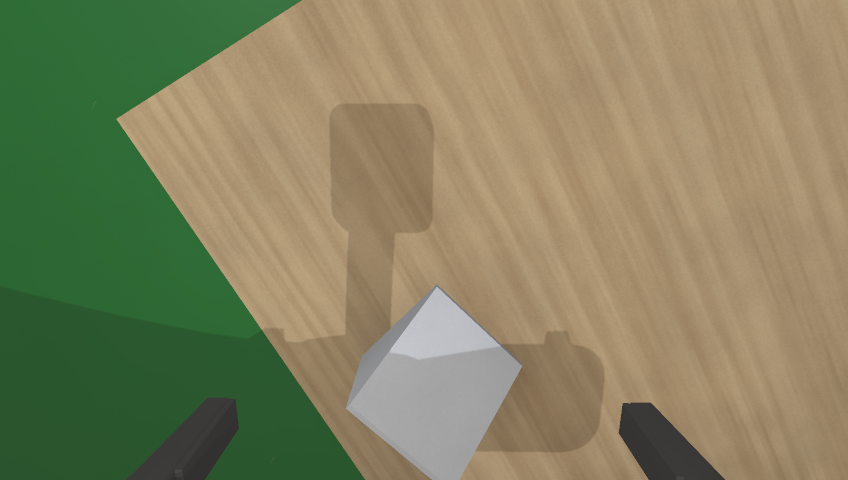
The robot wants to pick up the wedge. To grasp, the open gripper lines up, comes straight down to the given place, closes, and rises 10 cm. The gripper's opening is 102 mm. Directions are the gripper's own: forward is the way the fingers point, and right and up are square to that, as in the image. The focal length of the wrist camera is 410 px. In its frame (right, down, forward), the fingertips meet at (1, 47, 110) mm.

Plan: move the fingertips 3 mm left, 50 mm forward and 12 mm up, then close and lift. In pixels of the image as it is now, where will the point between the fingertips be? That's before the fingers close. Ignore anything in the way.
(421, 301)

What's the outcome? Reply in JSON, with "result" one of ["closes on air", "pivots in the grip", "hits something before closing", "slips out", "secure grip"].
{"result": "closes on air"}

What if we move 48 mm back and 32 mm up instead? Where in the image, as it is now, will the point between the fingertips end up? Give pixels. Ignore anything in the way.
(425, 442)

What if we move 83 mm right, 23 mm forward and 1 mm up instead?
(690, 367)
